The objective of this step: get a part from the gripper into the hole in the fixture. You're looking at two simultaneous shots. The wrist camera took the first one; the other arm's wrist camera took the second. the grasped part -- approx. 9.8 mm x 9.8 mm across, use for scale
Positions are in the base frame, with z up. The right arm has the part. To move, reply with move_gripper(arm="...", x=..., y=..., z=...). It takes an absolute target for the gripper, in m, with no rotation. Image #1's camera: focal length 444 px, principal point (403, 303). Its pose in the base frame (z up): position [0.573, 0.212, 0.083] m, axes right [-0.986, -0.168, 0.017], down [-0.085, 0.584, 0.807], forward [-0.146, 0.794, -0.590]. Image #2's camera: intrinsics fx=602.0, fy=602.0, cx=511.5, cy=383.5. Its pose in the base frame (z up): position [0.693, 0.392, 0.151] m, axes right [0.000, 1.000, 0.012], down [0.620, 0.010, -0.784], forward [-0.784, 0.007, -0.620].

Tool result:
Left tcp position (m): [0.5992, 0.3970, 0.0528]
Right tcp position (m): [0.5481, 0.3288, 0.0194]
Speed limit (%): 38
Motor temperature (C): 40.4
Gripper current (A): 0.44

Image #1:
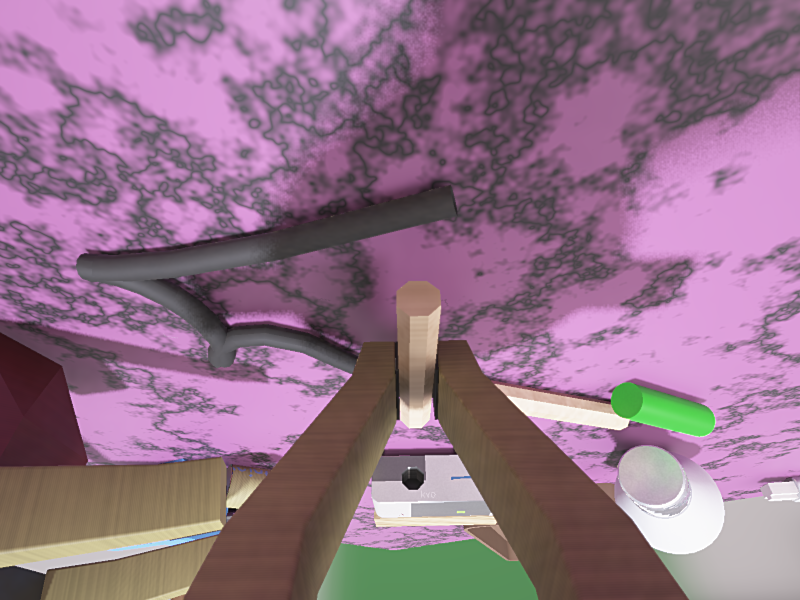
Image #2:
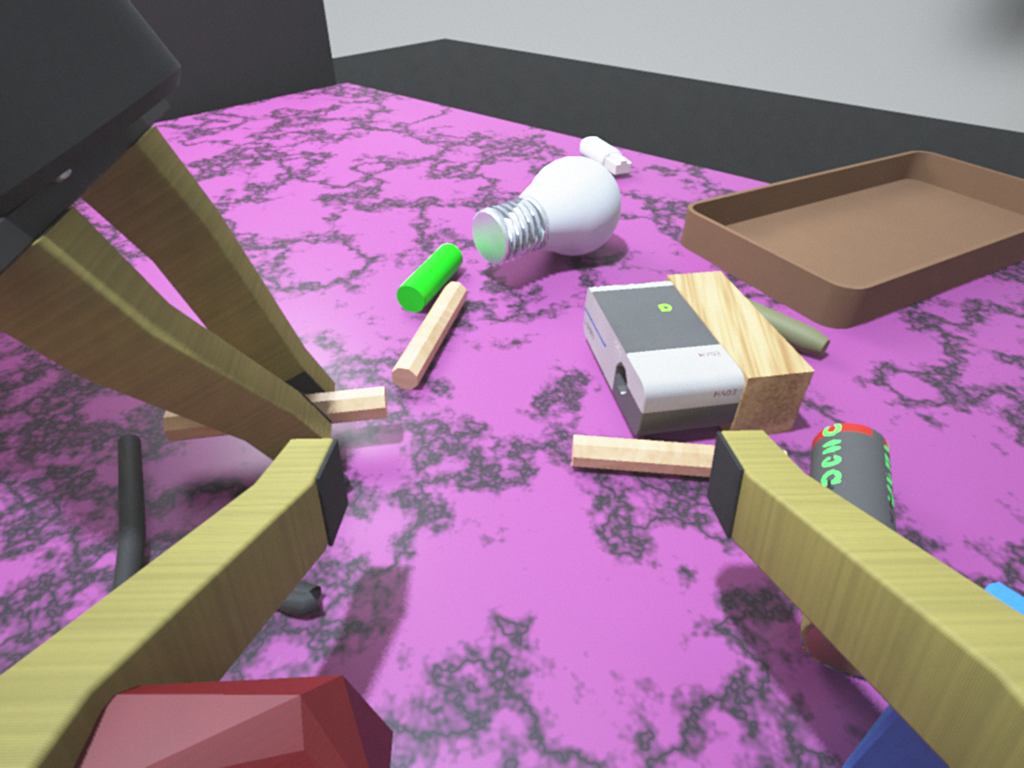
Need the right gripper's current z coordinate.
0.0194
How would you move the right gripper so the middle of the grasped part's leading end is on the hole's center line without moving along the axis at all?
move_gripper(arm="right", x=0.5481, y=0.3288, z=0.0195)
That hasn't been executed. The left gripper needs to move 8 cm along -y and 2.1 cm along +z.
move_gripper(arm="left", x=0.5992, y=0.3170, z=0.0738)
